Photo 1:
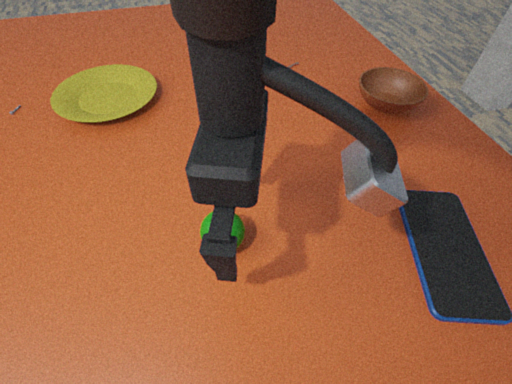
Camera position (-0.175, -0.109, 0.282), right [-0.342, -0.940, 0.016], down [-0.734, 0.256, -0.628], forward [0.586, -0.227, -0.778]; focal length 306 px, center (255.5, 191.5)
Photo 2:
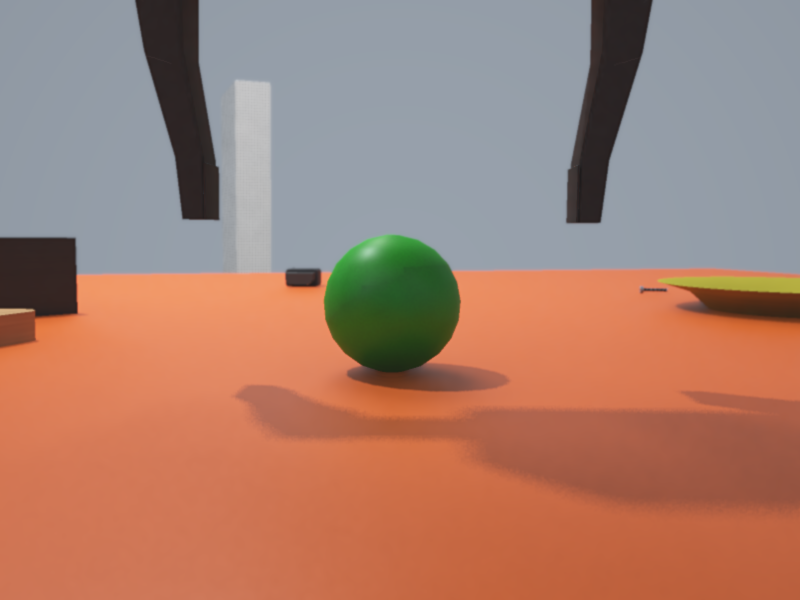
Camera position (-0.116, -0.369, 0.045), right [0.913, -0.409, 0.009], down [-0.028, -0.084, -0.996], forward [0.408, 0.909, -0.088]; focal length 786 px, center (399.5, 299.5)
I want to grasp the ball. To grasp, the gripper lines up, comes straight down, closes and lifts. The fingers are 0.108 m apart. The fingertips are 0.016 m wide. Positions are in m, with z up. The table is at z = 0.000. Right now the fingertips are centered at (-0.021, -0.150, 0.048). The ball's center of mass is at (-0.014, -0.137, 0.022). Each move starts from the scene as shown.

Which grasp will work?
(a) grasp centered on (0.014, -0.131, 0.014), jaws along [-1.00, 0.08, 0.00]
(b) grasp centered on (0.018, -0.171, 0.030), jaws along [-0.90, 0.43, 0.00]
(a)

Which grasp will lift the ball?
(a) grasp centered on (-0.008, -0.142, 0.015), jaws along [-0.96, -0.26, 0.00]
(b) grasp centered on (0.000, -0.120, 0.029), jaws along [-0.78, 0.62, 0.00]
(a)

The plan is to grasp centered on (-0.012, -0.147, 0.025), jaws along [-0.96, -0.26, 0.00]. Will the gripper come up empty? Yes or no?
No
